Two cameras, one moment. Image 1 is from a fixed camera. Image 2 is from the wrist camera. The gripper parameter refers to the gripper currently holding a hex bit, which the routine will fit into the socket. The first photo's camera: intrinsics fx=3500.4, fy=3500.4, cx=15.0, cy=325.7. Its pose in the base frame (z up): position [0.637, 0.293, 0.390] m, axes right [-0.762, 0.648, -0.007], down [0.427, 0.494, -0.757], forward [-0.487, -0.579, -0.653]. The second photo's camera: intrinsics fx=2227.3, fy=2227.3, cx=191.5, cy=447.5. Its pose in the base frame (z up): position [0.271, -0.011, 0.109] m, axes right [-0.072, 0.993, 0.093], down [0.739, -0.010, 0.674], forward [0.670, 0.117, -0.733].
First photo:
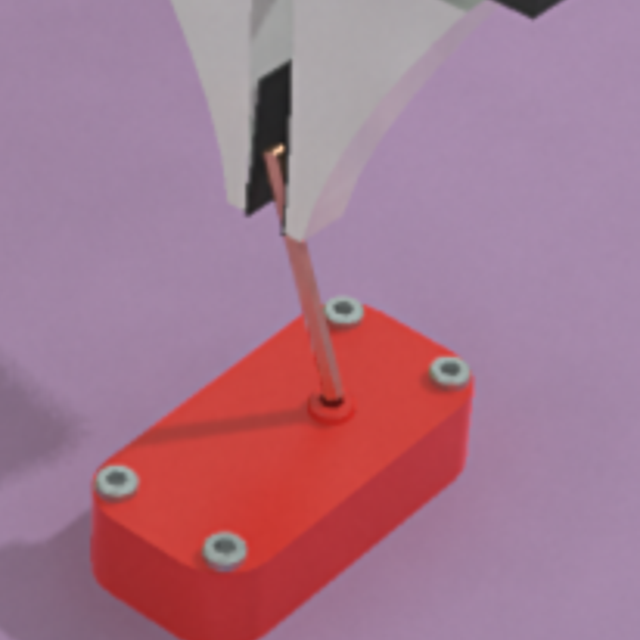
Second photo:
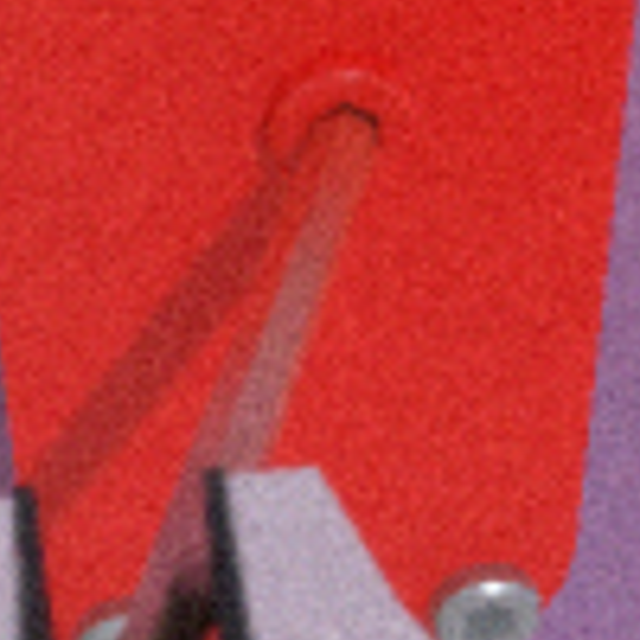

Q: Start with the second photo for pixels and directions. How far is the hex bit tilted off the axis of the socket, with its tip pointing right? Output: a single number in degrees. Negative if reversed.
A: 20
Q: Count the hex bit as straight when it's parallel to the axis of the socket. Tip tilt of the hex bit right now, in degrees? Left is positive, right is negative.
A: -20°
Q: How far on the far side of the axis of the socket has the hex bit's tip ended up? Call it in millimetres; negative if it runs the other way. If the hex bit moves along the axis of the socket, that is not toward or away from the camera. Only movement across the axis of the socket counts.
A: -0.5
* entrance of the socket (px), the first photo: (331, 400)
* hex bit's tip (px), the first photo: (334, 395)
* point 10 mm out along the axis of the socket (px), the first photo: (335, 352)
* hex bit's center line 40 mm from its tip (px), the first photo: (277, 172)
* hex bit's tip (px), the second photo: (346, 136)
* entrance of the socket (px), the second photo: (344, 138)
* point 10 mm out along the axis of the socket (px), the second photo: (375, 261)
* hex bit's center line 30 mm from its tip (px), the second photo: (191, 563)
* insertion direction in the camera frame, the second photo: [-0.09, -0.67, 0.73]
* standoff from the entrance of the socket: 0.6 mm
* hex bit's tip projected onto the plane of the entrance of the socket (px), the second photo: (344, 130)
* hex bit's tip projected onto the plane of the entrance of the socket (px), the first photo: (333, 398)
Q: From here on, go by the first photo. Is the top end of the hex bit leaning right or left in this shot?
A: Left.
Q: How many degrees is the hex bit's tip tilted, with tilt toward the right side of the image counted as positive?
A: 16°
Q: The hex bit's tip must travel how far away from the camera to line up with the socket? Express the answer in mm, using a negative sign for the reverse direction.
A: -0.4
